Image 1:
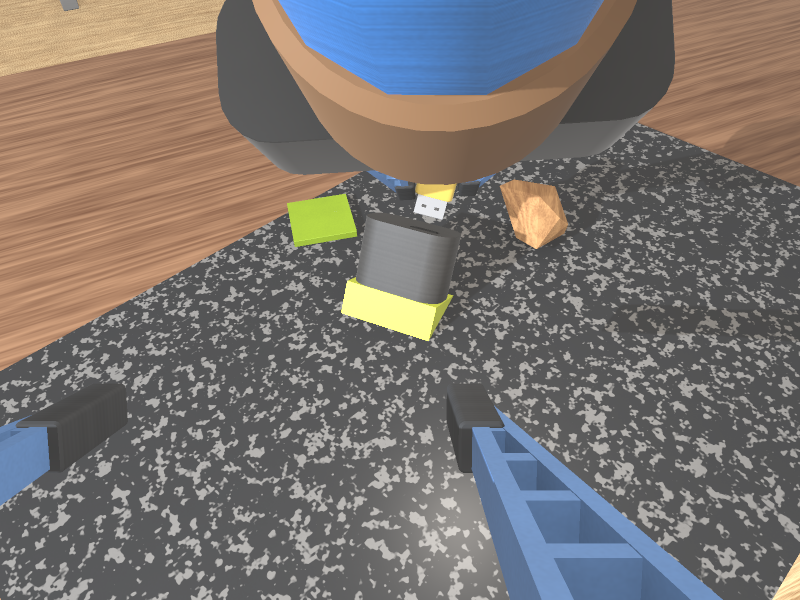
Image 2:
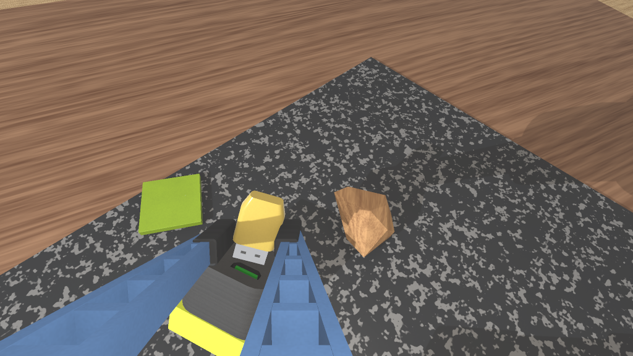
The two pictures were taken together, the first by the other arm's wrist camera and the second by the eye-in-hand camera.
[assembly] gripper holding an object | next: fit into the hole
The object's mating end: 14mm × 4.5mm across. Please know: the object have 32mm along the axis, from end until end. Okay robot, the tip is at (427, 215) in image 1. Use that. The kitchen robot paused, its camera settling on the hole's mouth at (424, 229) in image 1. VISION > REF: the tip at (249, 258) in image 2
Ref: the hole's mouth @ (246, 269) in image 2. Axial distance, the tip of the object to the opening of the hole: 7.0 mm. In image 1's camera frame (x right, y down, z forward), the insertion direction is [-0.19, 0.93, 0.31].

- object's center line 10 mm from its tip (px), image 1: (433, 194)
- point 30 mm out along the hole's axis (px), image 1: (437, 166)
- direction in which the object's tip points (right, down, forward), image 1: [-0.25, 0.91, 0.32]
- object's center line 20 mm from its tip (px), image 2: (259, 222)
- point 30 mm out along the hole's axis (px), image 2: (258, 215)
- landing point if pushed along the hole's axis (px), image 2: (246, 269)
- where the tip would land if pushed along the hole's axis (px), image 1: (424, 229)

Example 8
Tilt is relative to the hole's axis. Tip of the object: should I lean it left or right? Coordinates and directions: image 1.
Right.

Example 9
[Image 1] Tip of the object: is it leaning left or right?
Left.

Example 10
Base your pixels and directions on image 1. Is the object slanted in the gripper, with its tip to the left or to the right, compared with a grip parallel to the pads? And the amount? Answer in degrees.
18 deg left

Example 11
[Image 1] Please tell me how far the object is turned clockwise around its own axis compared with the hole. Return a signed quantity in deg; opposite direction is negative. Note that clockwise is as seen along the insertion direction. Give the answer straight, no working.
-20

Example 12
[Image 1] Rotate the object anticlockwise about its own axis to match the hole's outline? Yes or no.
no

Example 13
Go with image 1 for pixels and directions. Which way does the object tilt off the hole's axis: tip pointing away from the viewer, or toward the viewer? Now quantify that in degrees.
1 deg away

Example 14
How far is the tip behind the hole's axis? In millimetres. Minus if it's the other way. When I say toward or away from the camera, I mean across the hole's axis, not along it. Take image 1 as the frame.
0.0
